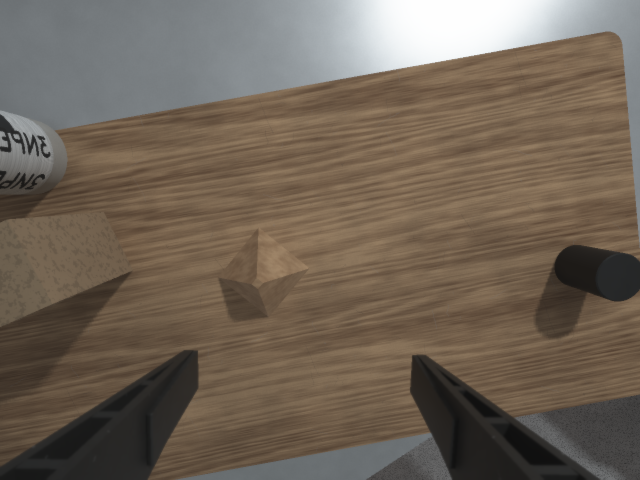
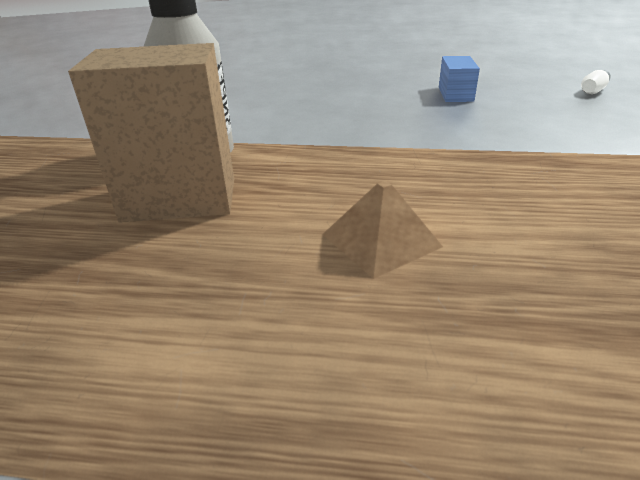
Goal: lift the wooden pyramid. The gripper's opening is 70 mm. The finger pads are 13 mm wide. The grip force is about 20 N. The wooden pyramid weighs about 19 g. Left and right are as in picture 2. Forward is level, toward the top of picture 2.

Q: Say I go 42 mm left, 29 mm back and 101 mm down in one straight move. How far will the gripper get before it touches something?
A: All the way
